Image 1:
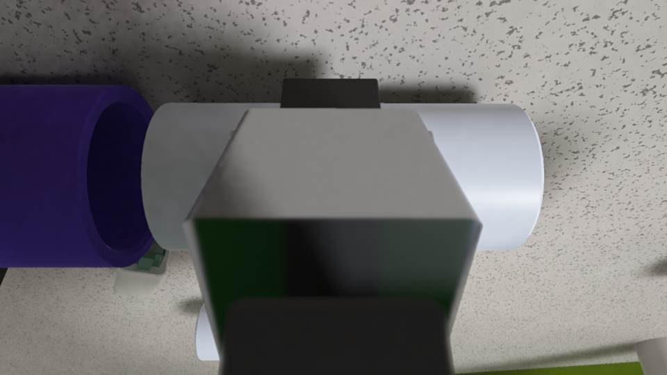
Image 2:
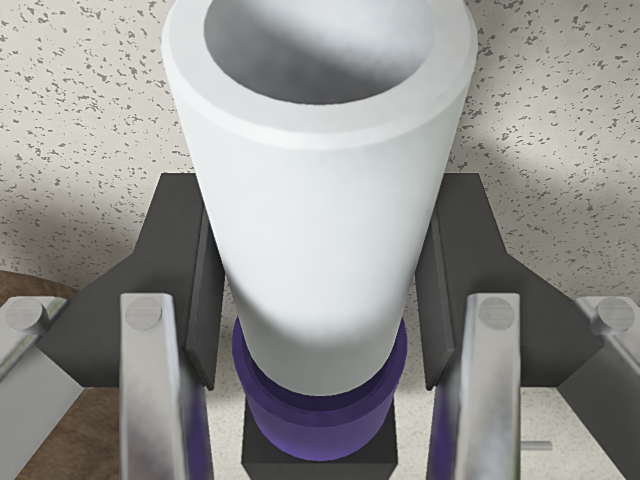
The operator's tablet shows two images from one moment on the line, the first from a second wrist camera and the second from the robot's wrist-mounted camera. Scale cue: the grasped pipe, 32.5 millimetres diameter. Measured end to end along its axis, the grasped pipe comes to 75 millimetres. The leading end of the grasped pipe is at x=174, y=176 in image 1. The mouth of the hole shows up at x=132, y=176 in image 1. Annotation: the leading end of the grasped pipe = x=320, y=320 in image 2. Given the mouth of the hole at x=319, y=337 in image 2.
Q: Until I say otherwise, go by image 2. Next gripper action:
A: It's lined up and straight, so push it straight in.
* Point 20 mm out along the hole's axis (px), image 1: x=222, y=176
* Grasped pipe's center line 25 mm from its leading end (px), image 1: x=285, y=176
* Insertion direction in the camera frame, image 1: [-1.00, 0.00, 0.00]
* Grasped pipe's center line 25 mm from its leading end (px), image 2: x=320, y=262
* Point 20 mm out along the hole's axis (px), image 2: x=319, y=298
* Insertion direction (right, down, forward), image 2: [0.00, 0.53, 0.85]
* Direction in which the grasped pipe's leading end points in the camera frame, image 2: [0.00, 0.53, 0.85]
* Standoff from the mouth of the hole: 9.2 mm
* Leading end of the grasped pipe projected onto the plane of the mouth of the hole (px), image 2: x=320, y=336
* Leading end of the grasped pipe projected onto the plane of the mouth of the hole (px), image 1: x=132, y=176
